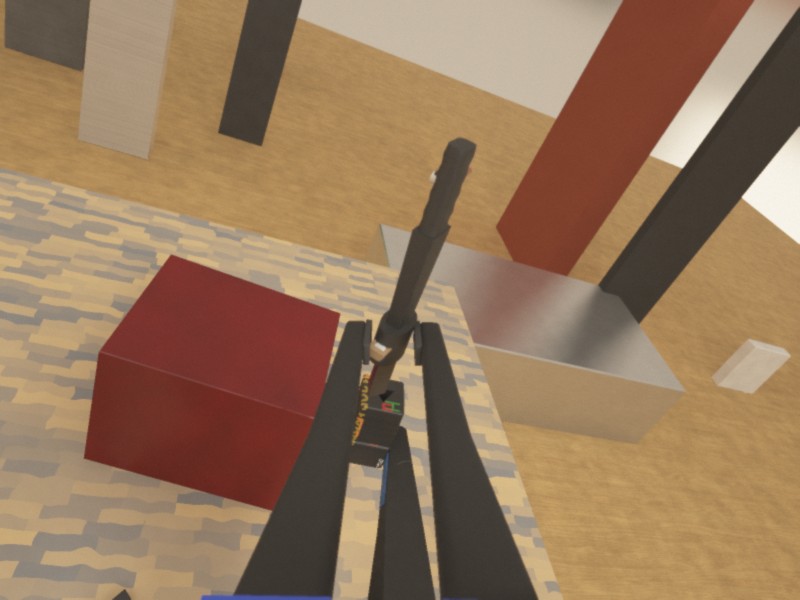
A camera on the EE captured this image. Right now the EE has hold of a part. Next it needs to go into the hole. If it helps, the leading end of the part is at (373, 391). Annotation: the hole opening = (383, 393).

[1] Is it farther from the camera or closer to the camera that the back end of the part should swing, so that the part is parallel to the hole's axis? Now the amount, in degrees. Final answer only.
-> 0°
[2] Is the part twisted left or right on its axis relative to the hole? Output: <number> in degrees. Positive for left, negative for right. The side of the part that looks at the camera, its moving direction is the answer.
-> 28
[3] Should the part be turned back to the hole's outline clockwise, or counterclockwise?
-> counterclockwise
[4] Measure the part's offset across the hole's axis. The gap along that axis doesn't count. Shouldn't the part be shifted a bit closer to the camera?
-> No
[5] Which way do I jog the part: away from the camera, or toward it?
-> away
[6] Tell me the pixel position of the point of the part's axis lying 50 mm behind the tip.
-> (420, 262)
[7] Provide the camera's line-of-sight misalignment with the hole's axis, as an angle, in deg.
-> 47°
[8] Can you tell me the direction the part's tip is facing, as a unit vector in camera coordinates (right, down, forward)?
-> [-0.28, 0.79, 0.55]
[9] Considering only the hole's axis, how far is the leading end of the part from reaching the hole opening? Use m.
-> 0.0205 m
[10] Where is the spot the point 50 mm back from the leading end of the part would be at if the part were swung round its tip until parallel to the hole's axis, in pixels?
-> (420, 262)
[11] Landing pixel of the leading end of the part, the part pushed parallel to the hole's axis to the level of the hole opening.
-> (357, 433)
